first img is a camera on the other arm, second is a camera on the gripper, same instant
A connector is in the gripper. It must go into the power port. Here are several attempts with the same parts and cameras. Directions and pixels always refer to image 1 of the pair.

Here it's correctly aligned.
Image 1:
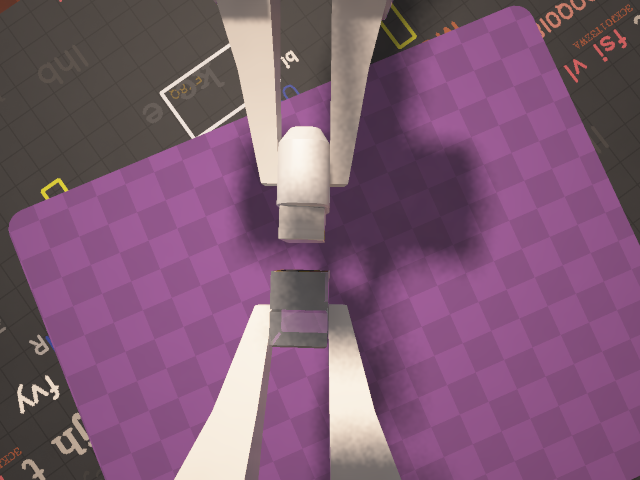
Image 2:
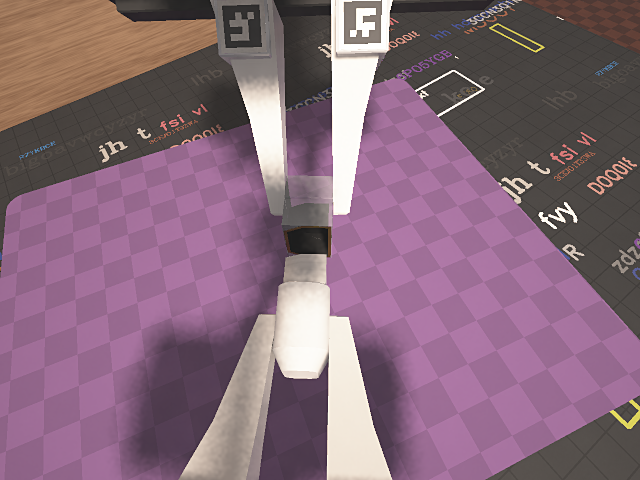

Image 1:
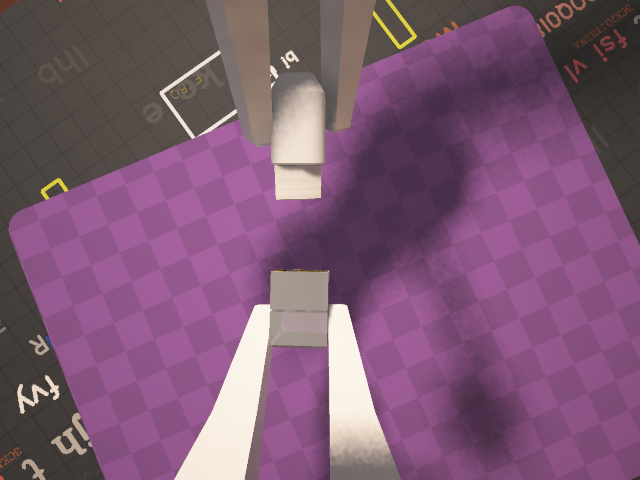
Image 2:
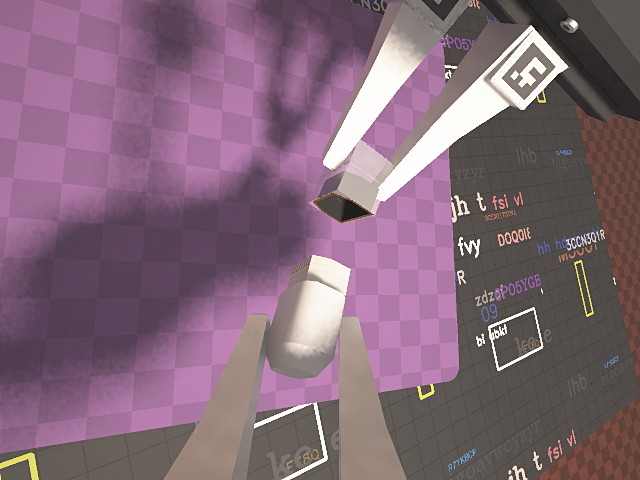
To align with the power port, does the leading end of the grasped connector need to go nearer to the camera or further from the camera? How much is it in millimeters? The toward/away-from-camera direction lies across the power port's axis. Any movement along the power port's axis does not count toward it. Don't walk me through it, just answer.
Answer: 1.1 mm further

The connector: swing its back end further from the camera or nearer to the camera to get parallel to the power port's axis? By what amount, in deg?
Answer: 16.9° further

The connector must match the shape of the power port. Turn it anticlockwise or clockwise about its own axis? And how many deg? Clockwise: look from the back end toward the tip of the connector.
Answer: 1.3° clockwise

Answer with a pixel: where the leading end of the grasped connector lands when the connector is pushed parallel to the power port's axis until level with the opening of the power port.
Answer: (299, 270)

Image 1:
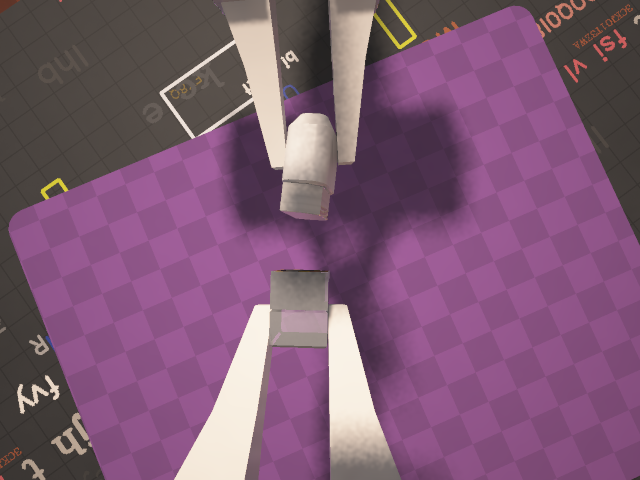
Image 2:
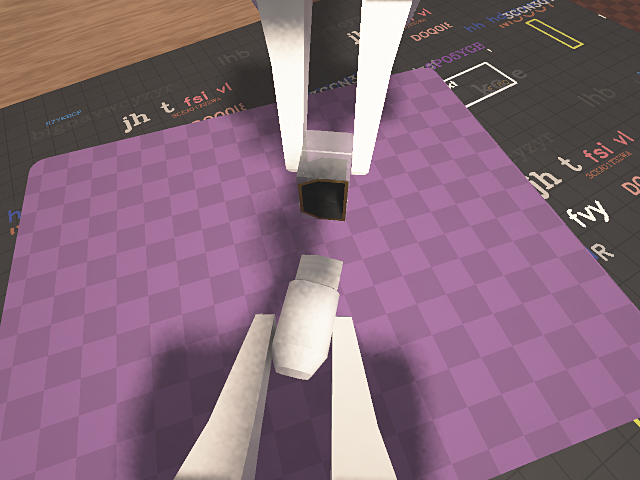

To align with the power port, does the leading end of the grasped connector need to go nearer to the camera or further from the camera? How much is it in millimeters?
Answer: 13.8 mm nearer

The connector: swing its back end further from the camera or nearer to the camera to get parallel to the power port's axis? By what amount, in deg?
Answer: 1.0° further

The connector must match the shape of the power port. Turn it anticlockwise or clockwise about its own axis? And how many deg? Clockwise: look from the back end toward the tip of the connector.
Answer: 9.9° anticlockwise

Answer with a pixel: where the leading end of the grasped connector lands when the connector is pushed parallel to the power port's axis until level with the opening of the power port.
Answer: (304, 269)

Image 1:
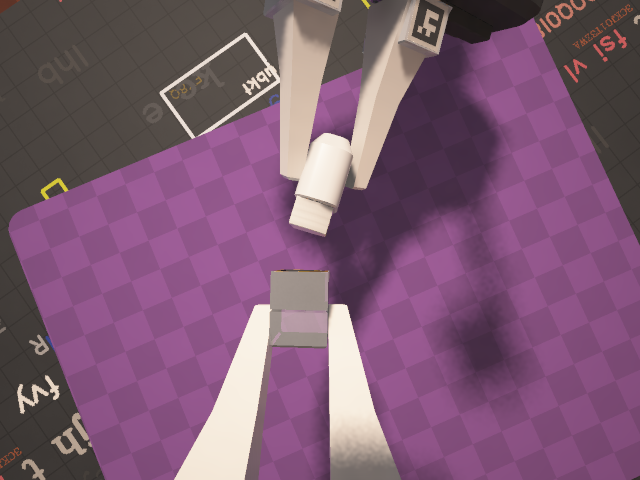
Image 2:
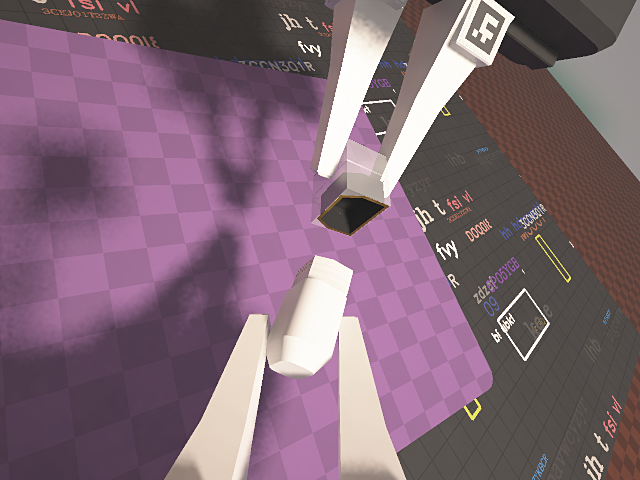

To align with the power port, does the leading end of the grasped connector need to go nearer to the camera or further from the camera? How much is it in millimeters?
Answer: 18.1 mm nearer

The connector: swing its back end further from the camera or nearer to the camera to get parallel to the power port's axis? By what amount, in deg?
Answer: 1.6° further

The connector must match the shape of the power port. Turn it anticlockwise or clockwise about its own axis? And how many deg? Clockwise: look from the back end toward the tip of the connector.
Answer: 1.8° clockwise

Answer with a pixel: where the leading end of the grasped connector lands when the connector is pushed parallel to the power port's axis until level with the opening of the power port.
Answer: (307, 269)
